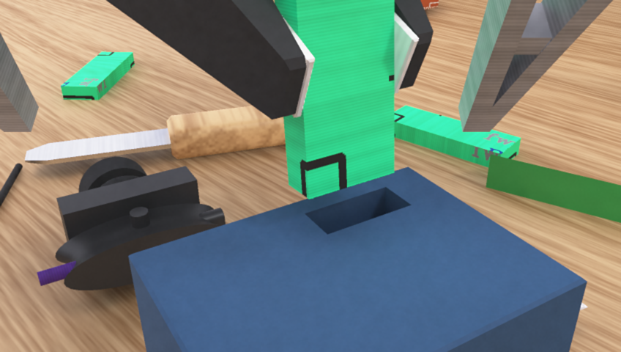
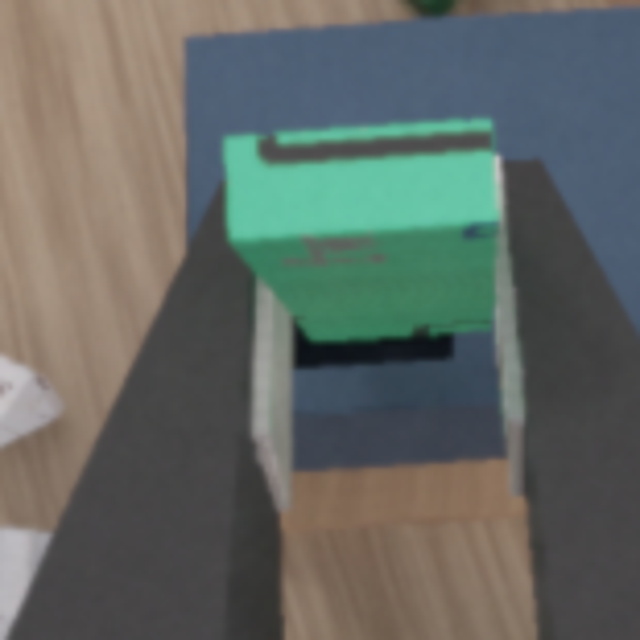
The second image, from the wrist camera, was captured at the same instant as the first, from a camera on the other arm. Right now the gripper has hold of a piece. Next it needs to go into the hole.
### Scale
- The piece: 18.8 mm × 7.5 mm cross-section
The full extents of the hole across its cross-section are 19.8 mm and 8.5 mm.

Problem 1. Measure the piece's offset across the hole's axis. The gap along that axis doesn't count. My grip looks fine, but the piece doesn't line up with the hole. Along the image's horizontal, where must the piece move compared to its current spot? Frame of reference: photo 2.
To the left of it.

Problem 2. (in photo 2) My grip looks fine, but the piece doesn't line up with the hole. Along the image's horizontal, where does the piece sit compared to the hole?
To the right of it.

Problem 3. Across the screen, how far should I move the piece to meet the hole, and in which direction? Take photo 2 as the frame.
4.4 mm to the left

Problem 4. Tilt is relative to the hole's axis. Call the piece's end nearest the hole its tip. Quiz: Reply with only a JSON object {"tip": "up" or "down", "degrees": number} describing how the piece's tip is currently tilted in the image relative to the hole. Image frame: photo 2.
{"tip": "up", "degrees": 6}

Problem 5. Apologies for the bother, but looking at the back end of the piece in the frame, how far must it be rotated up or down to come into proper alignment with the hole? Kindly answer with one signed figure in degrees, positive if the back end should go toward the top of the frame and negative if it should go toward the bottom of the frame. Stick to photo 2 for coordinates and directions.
+6°

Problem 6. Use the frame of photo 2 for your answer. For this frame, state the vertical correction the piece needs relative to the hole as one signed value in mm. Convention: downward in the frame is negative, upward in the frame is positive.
-1.0 mm

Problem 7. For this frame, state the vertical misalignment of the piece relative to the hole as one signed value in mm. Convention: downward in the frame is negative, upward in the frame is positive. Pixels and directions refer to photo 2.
+1.0 mm
